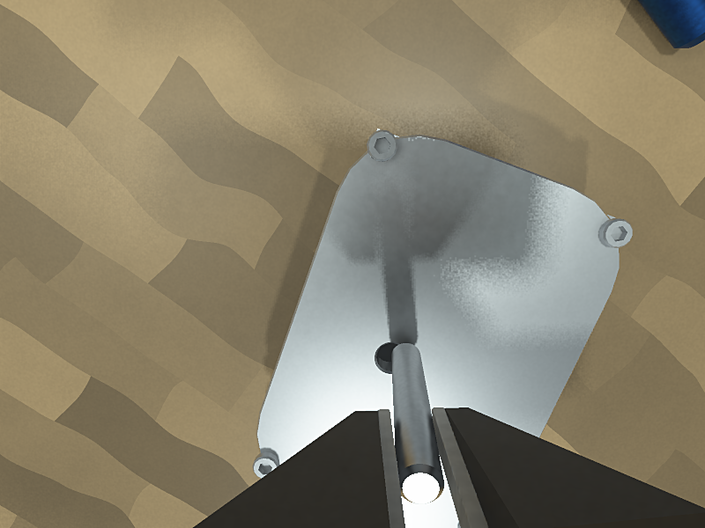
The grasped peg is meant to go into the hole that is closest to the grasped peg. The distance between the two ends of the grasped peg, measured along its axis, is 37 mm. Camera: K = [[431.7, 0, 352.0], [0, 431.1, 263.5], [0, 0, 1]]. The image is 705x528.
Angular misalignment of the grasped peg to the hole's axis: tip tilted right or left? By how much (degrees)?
3.7° right

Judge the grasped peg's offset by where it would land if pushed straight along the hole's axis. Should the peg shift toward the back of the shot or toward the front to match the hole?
Toward the back

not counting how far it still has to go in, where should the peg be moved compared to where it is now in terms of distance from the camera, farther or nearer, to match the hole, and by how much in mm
farther, 1 mm

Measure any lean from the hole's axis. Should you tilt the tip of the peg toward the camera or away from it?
away

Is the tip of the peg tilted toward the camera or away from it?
toward

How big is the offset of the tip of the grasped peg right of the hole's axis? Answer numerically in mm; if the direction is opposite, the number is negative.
3

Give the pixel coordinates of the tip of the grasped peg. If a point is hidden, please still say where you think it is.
x=405, y=354

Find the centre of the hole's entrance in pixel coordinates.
x=391, y=358

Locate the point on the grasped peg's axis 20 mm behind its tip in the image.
x=411, y=409

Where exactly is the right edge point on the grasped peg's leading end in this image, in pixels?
x=416, y=352

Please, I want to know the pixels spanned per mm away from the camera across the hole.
4.3

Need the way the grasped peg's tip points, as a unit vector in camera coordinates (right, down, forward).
[0.07, -0.24, 0.97]

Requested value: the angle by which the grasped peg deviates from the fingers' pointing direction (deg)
4.3

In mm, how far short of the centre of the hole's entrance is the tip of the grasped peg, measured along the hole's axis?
3 mm

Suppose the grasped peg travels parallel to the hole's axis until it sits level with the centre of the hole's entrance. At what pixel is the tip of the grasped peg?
x=404, y=349

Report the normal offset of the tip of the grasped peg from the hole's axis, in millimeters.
3
